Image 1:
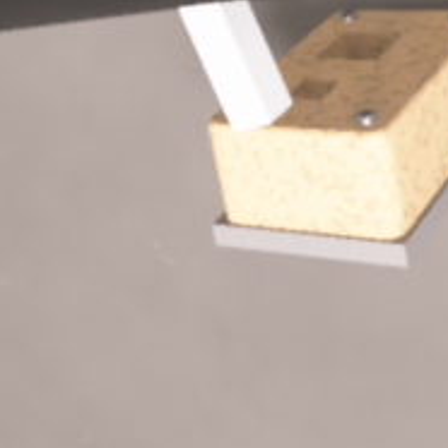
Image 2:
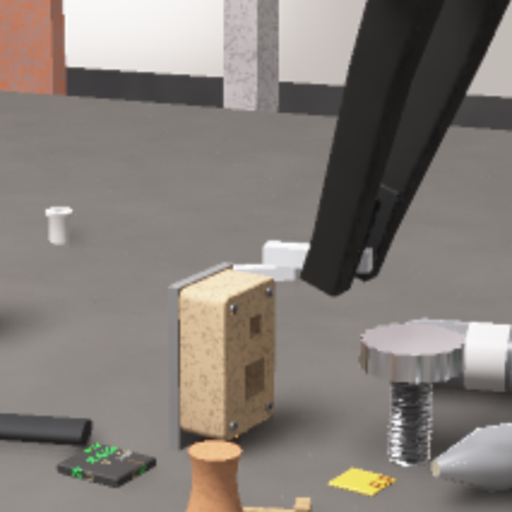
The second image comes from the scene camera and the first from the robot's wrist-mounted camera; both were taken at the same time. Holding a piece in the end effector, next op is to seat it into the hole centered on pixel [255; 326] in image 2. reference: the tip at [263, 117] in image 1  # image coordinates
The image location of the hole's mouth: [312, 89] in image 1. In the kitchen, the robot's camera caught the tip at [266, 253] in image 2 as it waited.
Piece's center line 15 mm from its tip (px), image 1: [225, 32]
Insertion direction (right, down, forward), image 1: [0.17, 0.94, 0.28]
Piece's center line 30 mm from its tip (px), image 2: [346, 259]
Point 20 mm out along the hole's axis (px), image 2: [301, 334]
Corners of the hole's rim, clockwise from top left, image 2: [249, 318], [261, 313], [261, 333], [249, 339]
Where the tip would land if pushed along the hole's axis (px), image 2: [241, 249]
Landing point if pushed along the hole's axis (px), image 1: [275, 176]

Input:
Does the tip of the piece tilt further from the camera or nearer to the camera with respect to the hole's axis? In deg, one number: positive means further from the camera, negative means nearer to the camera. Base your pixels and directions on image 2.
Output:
-14

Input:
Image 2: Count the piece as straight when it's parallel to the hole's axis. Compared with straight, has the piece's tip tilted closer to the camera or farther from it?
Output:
Closer to the camera.

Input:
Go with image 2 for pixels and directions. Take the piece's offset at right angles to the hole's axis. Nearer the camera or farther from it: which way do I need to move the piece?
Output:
Farther from it.

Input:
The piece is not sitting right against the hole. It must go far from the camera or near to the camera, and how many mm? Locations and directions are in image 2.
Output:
Far from the camera, by 20.2 mm.

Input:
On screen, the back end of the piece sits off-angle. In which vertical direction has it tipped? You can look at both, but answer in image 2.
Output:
Up

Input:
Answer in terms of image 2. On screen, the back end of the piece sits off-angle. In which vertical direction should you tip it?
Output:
Down
